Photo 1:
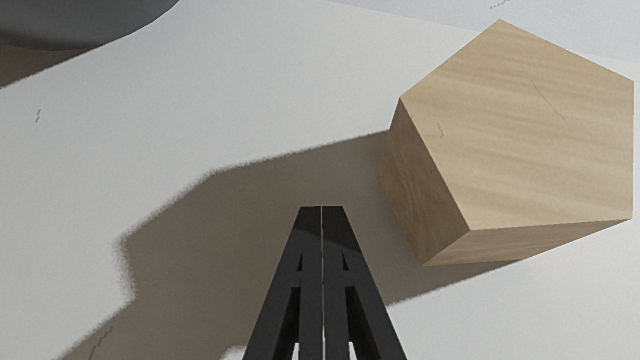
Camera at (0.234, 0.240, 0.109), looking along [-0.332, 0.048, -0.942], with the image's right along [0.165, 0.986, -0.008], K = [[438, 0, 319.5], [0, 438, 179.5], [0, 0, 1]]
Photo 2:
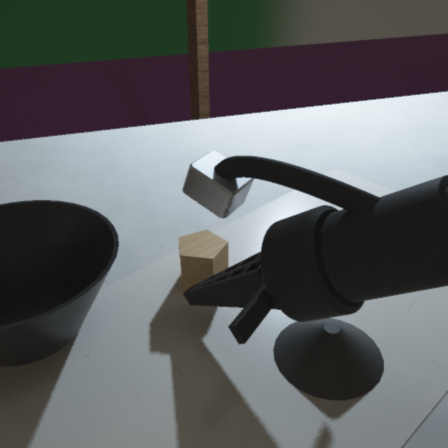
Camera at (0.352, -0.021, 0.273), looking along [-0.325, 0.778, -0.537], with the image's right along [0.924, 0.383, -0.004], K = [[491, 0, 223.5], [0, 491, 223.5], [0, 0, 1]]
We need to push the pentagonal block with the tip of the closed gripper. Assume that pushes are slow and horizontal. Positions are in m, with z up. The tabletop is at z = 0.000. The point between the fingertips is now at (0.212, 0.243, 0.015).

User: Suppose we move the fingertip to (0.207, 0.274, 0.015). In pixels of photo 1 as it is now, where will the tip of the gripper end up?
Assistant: (452, 182)

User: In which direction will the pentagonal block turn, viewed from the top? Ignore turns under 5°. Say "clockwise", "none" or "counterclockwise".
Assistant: none

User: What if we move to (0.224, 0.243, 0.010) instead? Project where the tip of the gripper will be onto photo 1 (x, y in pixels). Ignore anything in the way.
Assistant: (330, 282)

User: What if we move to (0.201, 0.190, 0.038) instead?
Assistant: (6, 183)
